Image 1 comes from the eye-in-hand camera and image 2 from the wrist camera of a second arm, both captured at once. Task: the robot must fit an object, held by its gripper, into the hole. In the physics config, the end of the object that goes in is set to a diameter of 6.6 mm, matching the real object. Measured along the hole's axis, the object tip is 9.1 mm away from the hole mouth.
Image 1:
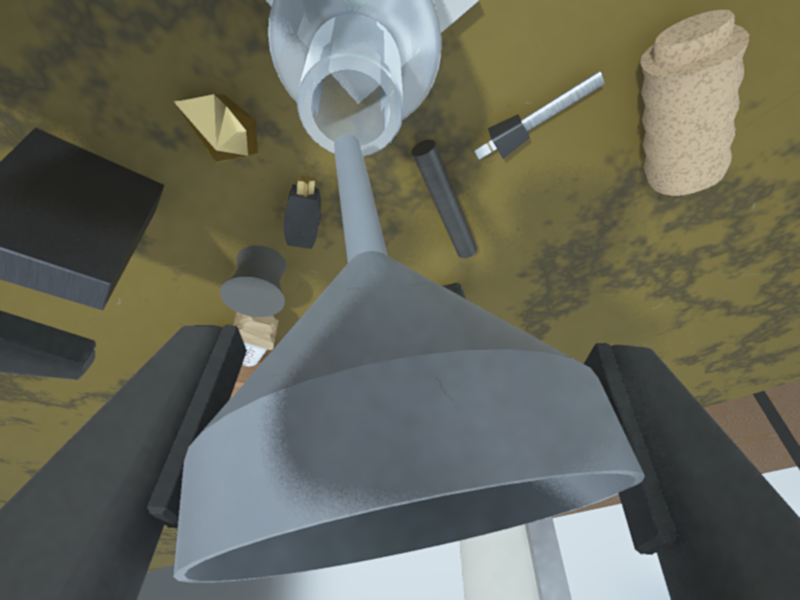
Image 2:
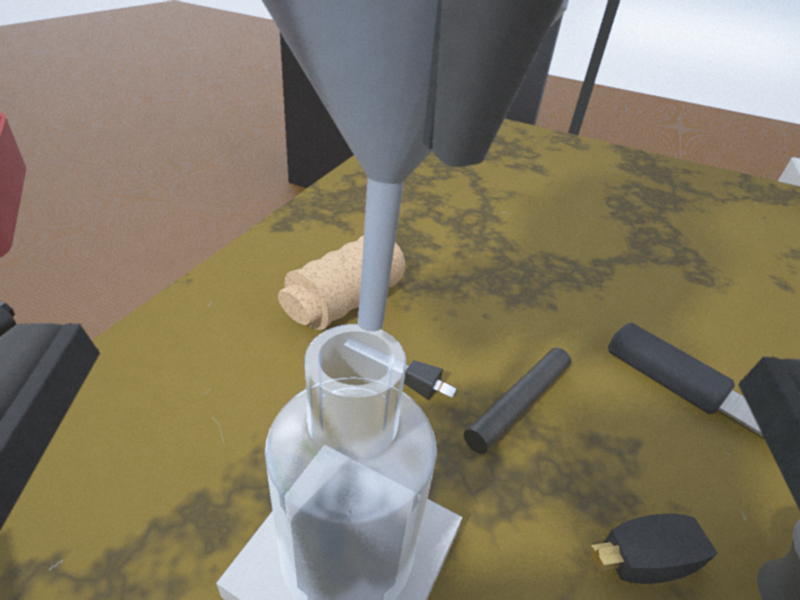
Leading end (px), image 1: [347, 145]
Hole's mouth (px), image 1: [350, 110]
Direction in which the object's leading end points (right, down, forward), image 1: [-0.18, -0.82, 0.55]
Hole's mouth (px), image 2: [356, 356]
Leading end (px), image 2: [370, 324]
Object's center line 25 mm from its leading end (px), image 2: [382, 209]
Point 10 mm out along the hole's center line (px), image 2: [357, 322]
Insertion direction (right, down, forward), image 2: [-0.09, 0.78, 0.63]
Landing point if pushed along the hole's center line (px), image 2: [368, 355]
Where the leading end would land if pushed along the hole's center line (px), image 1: [349, 123]
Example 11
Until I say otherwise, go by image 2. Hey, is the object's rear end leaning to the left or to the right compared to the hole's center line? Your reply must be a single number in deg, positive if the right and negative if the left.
+2
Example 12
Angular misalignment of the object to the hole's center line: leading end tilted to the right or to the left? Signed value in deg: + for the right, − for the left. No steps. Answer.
-2
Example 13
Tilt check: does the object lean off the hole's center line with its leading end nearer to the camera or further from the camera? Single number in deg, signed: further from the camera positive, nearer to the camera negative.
-10
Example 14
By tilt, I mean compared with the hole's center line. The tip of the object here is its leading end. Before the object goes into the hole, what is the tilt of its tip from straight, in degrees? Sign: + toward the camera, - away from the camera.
+10°
